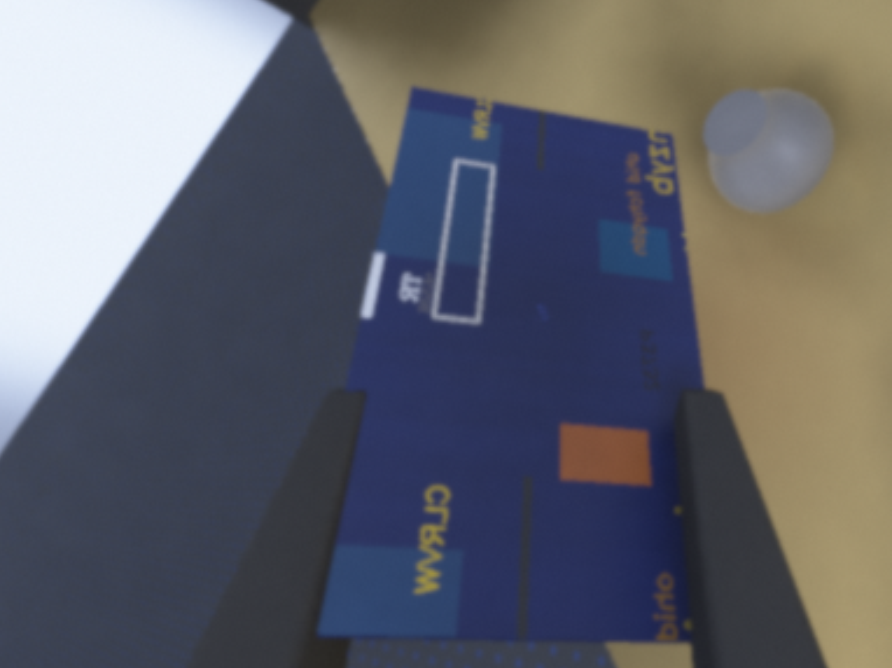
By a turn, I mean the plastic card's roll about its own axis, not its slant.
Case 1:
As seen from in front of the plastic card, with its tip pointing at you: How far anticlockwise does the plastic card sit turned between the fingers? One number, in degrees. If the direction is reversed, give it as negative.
16
